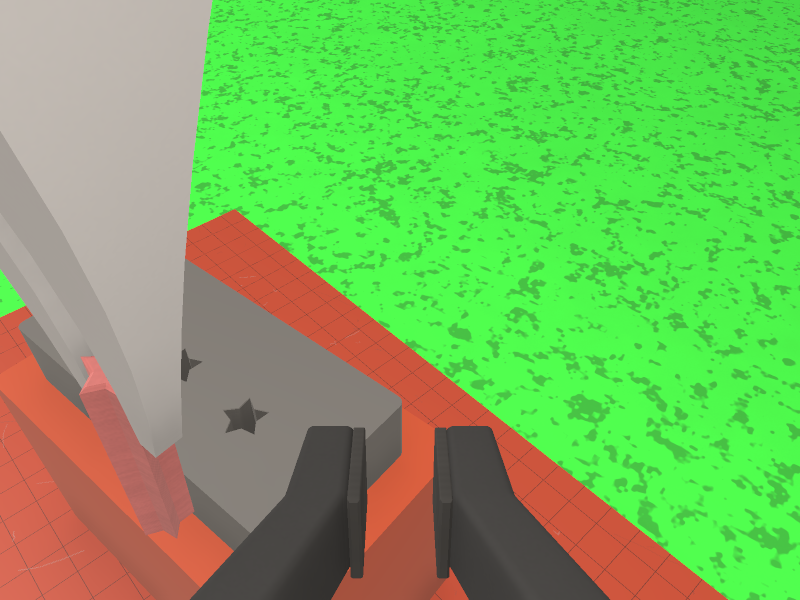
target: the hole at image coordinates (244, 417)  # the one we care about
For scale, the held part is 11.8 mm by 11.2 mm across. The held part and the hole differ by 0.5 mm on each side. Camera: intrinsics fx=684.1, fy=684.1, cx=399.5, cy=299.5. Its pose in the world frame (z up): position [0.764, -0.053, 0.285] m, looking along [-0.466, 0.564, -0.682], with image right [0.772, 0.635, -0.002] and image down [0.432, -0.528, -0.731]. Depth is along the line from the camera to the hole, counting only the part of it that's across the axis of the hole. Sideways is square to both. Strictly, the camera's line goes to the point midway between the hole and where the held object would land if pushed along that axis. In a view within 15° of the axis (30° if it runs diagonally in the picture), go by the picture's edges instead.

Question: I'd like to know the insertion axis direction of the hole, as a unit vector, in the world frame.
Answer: [0.00, 0.00, -1.00]
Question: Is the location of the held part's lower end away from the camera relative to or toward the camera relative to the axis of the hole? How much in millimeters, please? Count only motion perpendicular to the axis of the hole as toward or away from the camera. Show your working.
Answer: Lower end at [167, 517], hole at [244, 417]
Gap along the axis ≈ 14.6 mm
Pushed straight in, it lands at [181, 547]
Its miss has a component of 97.6 px toward the camera
Scale that way ≈ 3.0 px/mm
Offset = 97.6 / 3.0 = 32.5 mm
So: toward, 32.5 mm
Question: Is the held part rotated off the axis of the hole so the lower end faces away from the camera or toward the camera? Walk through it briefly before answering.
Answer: Lower end at [167, 517]
30 mm back along its center line: [147, 463]
If it were straight, that would be at [134, 443]
The difference has a component of 21.8 px toward the camera
At about 3.79 px/mm, that's 21.8 / 3.79 = 5.8 mm
Its top leans asin(5.8 / 30) = 11° that way, so its lower end points away from the camera
So: away
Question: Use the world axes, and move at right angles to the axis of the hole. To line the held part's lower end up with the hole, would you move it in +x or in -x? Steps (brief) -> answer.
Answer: Move right ≈ 26.1 mm, along [0.41, 0.91, 0.00]
Move away from the camera ≈ 32.5 mm, along [-0.91, 0.41, 0.00]
x: 26.1 × 0.41 + 32.5 × -0.91 = -18.9 mm
So: -x
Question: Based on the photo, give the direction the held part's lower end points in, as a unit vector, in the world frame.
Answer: [-0.19, 0.04, -0.98]
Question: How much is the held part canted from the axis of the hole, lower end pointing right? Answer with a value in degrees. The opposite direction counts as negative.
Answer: -3
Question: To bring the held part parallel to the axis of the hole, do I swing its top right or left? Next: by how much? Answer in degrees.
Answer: left, 3°
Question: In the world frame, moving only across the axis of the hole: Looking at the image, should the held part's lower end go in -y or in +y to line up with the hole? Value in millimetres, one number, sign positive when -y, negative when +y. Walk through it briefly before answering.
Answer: Move right ≈ 26.1 mm, along [0.41, 0.91, 0.00]
Move away from the camera ≈ 32.5 mm, along [-0.91, 0.41, 0.00]
y: 26.1 × 0.91 + 32.5 × 0.41 = 37.1 mm
So: -37.1
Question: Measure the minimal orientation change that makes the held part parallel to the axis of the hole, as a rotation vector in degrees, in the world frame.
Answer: [-2, -11, 0]
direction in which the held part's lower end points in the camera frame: [-0.13, 0.61, 0.78]
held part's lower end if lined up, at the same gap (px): [236, 385]
